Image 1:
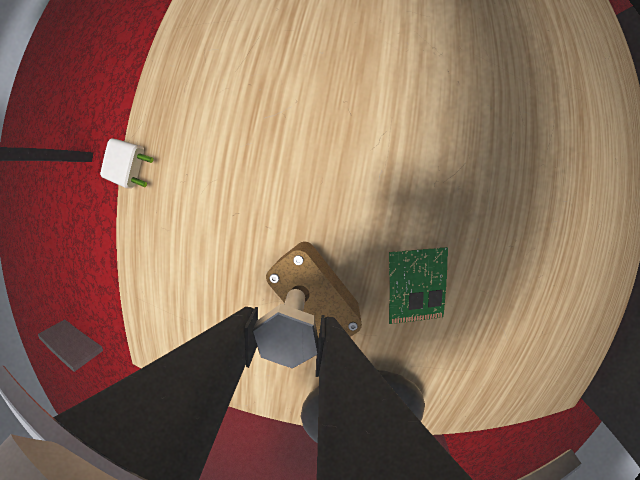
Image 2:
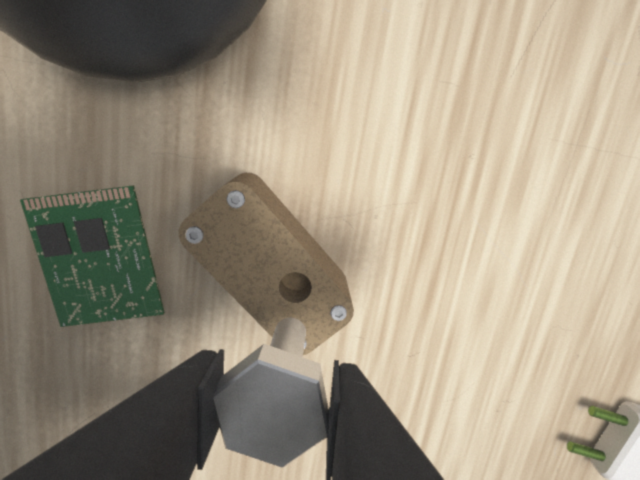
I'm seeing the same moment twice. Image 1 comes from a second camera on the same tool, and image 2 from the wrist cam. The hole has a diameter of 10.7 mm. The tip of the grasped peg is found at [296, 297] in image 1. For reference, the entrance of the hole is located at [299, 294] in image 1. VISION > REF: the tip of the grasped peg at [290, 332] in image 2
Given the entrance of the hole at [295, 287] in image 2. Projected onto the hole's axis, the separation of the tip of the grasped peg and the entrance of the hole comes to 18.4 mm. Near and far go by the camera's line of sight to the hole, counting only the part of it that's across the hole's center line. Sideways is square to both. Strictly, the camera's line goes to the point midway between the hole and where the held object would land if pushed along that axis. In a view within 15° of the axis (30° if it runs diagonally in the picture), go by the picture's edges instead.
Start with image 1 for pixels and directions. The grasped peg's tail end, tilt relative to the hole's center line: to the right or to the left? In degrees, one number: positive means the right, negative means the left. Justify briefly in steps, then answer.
Tip at [296, 297]
30 mm back along its center line: [287, 332]
If it were straight, that would be at [282, 329]
The difference has a component of 6.2 px to the right
At about 2.74 px/mm, that's 6.2 / 2.74 = 2.3 mm
Its tail end leans asin(2.3 / 30) = 4° that way, so its tip points to the left
Final answer: 4
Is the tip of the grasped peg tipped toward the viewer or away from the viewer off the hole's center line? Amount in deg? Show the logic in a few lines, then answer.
Tip at [296, 297]
30 mm back along its center line: [287, 332]
If it were straight, that would be at [282, 329]
The difference has a component of 1.1 px away from the viewer
At about 2.24 px/mm, that's 1.1 / 2.24 = 0.5 mm
Its tail end leans asin(0.5 / 30) = 1° that way, so its tip points toward the viewer
Final answer: toward, 1°
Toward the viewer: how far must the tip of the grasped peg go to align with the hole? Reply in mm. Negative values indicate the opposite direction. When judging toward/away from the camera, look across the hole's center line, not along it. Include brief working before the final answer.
Image 1: tip at [296, 297], hole at [299, 294]
Image 2: tip at [290, 332], hole at [295, 287]
Let g be the gap along the axis, d the offset away from image 1's camera, and s the offset to the right in image 1
s ≈ -1.2 mm
In image 1 it looks 2.1 mm out along the axis: 0.41 g + 0.91 d + 0.01 s = 2.1
In image 2 it looks 12.5 mm out along the axis: 0.38 g - 0.89 d - 0.24 s = 12.5
Solving: g = 18.3 mm, d = -5.9 mm
Final answer: -5.9
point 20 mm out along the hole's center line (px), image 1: [293, 309]
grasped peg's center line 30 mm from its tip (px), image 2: [275, 395]
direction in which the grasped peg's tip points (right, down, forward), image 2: [0.04, -0.23, 0.97]
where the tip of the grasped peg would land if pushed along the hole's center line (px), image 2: [292, 304]
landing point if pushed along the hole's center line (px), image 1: [301, 284]
